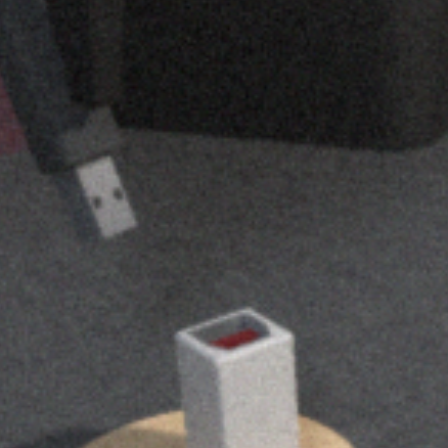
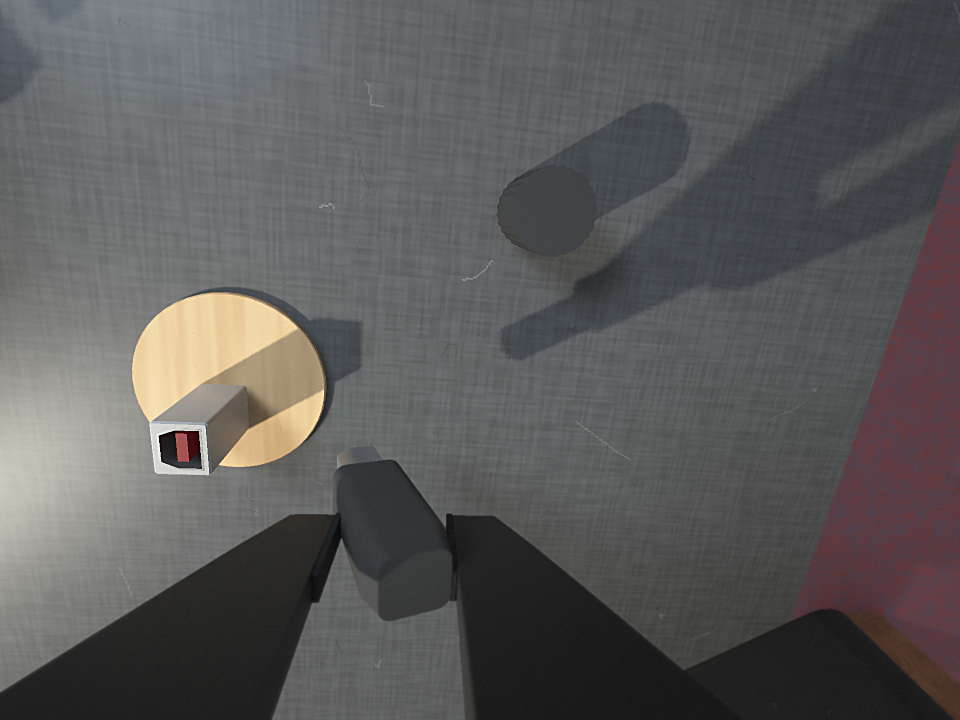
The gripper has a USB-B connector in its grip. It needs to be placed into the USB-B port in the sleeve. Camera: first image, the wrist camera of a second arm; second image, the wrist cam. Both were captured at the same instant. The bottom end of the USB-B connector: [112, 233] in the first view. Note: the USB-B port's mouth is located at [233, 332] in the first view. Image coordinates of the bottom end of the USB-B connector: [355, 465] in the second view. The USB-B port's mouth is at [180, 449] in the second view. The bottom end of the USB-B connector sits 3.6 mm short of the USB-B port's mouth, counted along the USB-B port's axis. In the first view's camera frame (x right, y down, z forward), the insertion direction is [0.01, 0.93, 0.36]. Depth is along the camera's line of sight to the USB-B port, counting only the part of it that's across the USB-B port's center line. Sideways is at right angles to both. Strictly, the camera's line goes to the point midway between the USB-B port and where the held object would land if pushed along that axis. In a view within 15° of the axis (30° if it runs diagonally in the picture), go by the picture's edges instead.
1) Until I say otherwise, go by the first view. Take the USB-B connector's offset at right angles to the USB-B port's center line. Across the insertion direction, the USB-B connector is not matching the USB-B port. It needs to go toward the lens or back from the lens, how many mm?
Toward the lens, 32.3 mm.
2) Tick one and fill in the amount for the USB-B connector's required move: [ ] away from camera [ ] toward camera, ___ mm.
Toward camera, 32.3 mm
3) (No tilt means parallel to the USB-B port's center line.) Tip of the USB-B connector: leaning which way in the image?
Right
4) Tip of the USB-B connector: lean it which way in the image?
Left
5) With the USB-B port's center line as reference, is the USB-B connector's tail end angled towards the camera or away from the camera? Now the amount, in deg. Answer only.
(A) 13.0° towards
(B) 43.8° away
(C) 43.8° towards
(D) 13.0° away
D
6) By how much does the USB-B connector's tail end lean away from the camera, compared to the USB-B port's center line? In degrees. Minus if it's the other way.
13.0
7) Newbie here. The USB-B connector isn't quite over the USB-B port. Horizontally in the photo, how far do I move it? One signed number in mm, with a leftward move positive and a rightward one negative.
-15.4 mm
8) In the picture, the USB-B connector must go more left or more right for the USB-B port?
More right
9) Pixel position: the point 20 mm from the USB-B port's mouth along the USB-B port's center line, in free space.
[221, 193]
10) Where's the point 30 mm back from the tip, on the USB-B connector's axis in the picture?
[37, 48]
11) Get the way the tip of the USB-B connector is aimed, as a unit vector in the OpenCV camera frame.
[0.31, 0.93, 0.20]
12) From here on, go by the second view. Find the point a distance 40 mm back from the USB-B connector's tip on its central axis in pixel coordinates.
[409, 572]
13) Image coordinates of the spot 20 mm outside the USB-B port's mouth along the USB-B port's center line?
[122, 505]
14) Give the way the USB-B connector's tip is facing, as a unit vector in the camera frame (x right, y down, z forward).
[-0.40, -0.16, 0.90]
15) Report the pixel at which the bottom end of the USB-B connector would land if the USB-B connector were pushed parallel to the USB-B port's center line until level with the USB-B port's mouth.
[357, 456]
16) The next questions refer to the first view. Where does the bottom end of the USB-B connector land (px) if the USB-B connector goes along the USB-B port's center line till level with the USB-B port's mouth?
[114, 255]
